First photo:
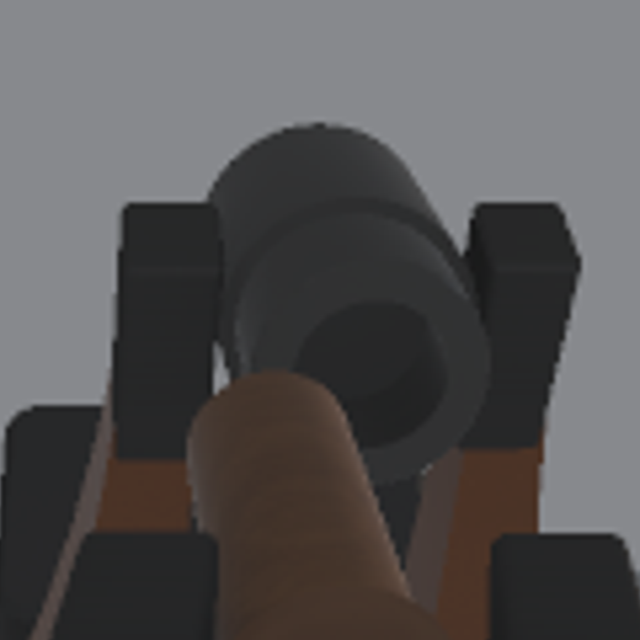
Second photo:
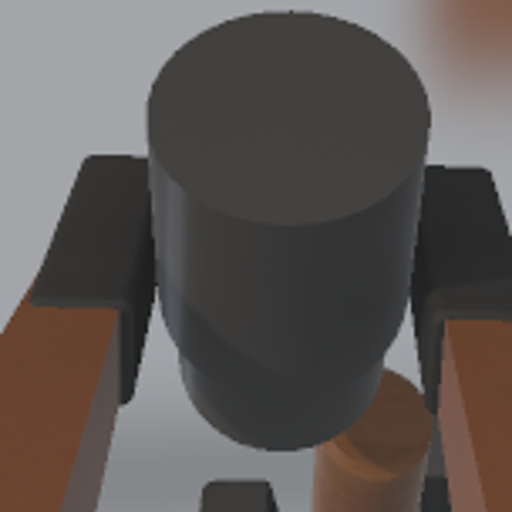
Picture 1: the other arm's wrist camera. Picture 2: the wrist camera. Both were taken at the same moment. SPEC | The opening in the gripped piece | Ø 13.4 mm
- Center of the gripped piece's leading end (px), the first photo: (371, 375)
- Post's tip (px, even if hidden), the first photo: (267, 441)
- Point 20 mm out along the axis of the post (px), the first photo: (240, 338)
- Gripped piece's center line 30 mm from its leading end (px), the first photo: (320, 250)
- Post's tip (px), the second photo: (375, 416)
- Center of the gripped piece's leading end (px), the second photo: (282, 349)
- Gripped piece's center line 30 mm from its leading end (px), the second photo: (287, 145)
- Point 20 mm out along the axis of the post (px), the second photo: (389, 303)
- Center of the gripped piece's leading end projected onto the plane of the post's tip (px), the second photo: (279, 415)
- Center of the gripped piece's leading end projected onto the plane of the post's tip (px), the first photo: (398, 439)
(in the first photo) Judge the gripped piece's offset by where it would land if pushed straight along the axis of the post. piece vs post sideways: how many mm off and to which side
9.6 mm, right
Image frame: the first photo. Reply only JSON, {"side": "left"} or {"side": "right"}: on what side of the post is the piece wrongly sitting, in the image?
{"side": "right"}
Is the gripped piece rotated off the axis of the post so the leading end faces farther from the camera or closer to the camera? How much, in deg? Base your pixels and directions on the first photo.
0°
